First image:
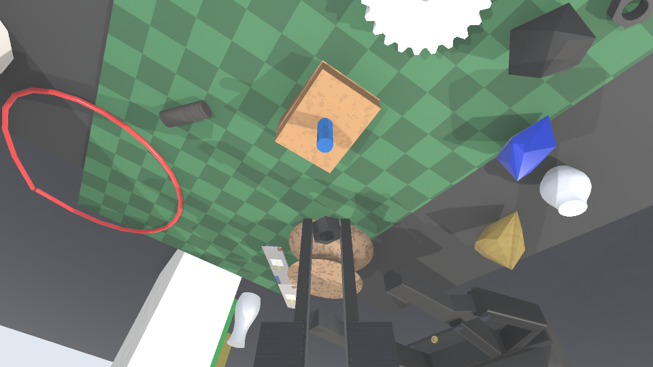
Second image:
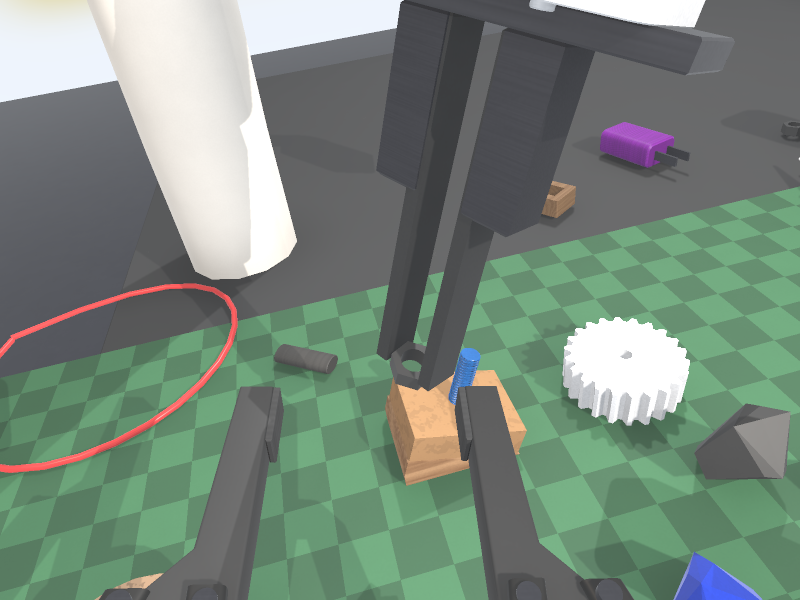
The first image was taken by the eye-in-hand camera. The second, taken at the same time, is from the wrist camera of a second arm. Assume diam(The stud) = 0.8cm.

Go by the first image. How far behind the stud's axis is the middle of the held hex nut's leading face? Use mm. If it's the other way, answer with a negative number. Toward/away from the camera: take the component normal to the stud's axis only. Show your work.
The first image: leading end at x=325, y=224, stud at x=324, y=145
The second image: leading end at x=411, y=371, stud at x=470, y=353
Let g be the gap along the axis, d the offset away from the first image's camera, and s the offset to the right in the first image
s ≈ 0.4 mm
In the first image it looks 38.8 mm out along the axis: 0.45 g + 0.89 d = 38.8
In the second image it looks -11.0 mm out along the axis: 0.8 g - 0.53 d - 0.27 s = -11.0
Solving: g = 11.4 mm, d = 37.8 mm
So: 37.8
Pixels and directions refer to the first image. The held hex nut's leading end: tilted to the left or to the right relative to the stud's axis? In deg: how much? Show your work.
Leading end at x=325, y=224
10 mm back along its center line: x=329, y=241
If it were straight, that would be at x=324, y=238
The difference has a component of 4.3 px to the right
At about 2.12 px/mm, that's 4.3 / 2.12 = 2.0 mm
Its rear end leans asin(2.0 / 10) = 12° that way, so its leading end points to the left
So: 12 degrees left
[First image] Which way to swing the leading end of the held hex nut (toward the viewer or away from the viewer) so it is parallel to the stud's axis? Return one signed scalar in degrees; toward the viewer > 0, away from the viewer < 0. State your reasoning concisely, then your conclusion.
Leading end at x=325, y=224
10 mm back along its center line: x=329, y=241
If it were straight, that would be at x=324, y=238
The difference has a component of 4.0 px away from the viewer
At about 1.61 px/mm, that's 4.0 / 1.61 = 2.5 mm
Its rear end leans asin(2.5 / 10) = 14° that way, so its leading end points toward the viewer
So: -14
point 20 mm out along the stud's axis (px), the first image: x=324, y=167
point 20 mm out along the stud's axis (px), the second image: x=483, y=311
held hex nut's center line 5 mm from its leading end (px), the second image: x=413, y=363
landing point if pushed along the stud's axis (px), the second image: x=405, y=396
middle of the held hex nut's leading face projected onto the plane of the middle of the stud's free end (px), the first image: x=325, y=210
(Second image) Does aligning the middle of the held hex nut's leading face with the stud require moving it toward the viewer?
no
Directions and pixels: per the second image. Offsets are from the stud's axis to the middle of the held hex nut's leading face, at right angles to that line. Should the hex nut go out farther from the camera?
Yes
